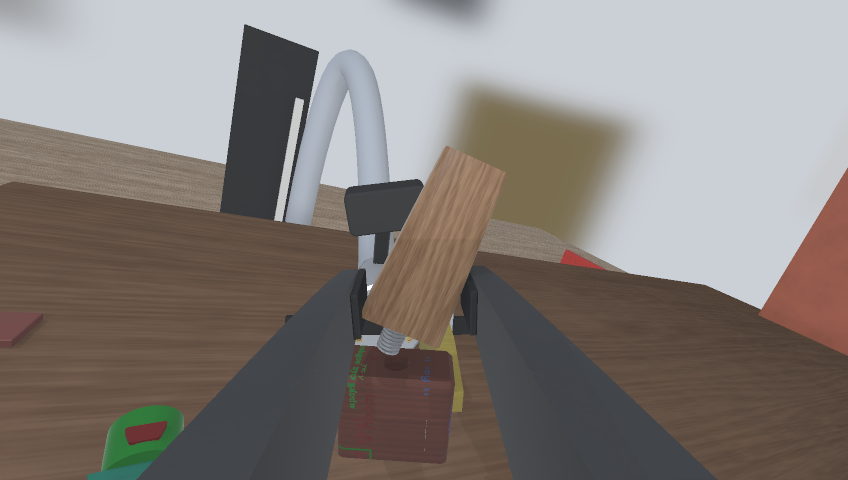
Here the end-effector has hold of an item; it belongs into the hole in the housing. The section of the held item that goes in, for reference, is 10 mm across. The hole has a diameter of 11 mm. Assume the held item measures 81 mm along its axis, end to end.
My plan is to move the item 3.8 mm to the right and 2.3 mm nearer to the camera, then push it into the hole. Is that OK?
Not yet. Swing the item's rear end 20 deg to the left and 3 deg nearer to the camera, pivoting on its tip. Then make that move, and guide it straight in.
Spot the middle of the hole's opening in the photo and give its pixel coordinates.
(396, 362)
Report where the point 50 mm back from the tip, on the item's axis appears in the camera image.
(437, 238)
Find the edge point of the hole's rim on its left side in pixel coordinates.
(382, 361)
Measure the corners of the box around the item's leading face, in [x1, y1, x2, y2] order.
[376, 340, 398, 355]
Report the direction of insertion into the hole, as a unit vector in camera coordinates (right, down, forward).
[-0.06, 0.96, 0.29]
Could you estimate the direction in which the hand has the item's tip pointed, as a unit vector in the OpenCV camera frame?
[-0.40, 0.89, 0.19]
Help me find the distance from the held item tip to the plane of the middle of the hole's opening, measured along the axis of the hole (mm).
4.9 mm
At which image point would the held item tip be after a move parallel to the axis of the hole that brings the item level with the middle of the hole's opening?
(386, 358)
